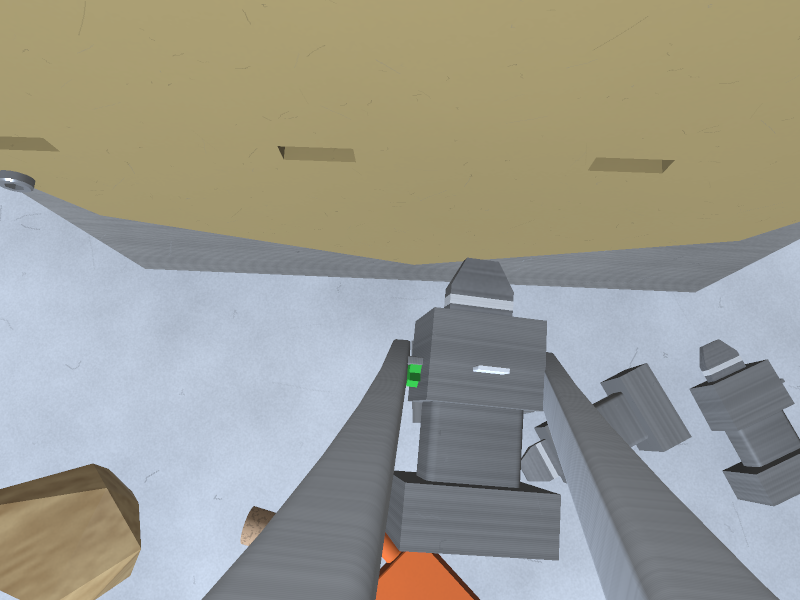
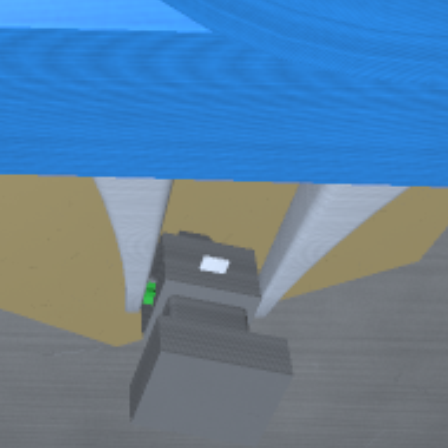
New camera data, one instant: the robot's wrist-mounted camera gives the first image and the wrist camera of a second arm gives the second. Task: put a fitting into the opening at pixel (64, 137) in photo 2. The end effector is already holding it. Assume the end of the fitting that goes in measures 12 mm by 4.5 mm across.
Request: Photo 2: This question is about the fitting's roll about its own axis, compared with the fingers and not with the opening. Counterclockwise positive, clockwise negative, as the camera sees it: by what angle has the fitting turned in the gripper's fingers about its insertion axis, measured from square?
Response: -12°
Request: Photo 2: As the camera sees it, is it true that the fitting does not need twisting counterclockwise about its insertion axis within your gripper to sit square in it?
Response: No
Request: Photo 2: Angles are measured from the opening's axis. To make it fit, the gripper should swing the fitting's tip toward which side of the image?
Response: Left
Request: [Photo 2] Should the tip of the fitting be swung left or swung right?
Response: It should be swung left.
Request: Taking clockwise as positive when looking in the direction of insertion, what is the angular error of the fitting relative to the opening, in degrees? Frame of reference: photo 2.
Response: 11°
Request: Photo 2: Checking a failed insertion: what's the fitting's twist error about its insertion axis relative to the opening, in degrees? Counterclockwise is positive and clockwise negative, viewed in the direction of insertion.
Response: -11°
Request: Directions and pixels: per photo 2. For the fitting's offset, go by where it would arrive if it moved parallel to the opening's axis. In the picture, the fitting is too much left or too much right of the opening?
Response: Too much right
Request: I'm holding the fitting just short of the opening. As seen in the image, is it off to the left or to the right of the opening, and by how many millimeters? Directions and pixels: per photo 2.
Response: To the right, 26.0 mm
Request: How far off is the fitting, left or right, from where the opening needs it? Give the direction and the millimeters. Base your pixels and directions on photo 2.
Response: 26.0 mm right
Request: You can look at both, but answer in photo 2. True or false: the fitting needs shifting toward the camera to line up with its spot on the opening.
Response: True
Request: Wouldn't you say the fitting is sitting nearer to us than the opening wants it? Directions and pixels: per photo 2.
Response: No
